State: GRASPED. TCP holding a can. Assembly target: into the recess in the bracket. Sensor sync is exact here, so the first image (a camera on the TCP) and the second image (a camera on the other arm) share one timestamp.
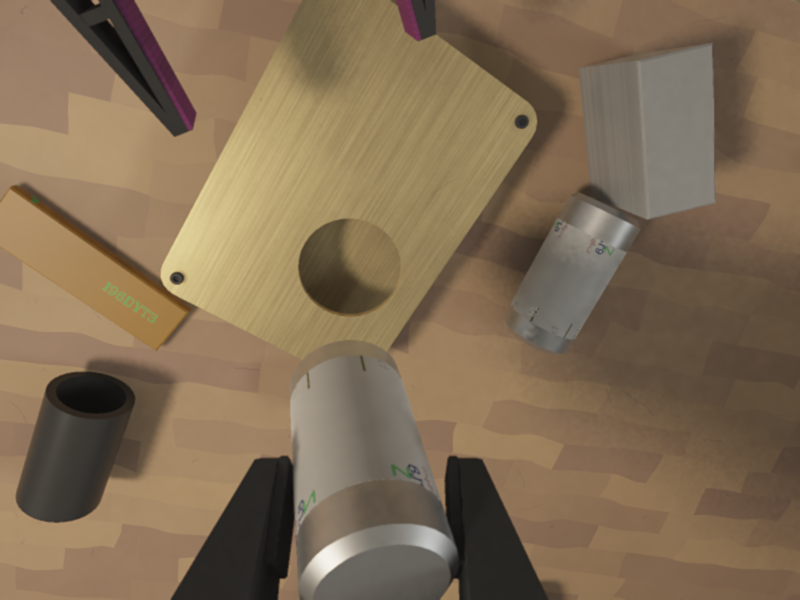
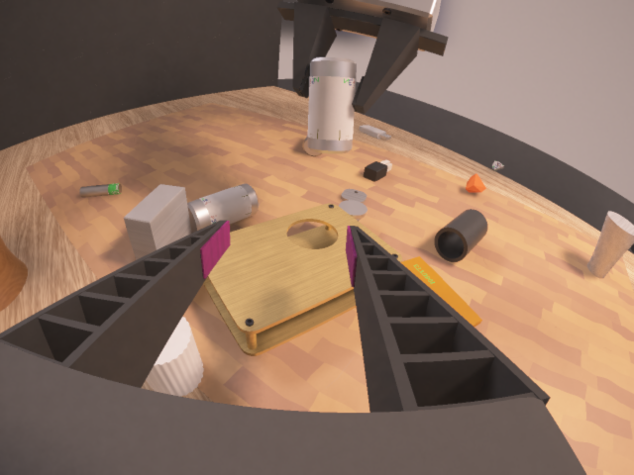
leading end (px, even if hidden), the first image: (345, 380)
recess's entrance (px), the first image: (350, 269)
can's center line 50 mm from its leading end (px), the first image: (380, 575)
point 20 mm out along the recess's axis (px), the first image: (349, 289)
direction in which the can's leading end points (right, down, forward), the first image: [-0.21, -0.49, 0.85]
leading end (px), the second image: (329, 150)
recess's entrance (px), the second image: (312, 233)
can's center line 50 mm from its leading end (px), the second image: (333, 64)
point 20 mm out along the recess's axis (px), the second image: (315, 206)
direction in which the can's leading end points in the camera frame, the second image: [-0.04, 0.91, 0.42]
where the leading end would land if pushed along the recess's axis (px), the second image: (321, 224)
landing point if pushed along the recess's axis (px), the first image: (347, 302)

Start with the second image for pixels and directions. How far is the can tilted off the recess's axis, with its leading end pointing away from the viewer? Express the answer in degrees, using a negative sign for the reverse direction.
-11

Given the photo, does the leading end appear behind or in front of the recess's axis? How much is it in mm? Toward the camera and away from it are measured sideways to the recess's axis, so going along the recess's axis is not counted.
behind, 10.5 mm

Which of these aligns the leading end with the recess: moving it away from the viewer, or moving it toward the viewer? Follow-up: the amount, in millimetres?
toward, 10.5 mm

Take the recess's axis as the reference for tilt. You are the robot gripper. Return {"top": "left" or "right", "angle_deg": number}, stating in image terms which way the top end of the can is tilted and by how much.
{"top": "left", "angle_deg": 3}

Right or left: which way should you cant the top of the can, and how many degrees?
Right, 3 degrees

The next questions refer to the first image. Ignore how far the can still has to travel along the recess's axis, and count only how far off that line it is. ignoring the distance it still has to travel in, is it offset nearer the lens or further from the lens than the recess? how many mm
further from the lens, 11.5 mm
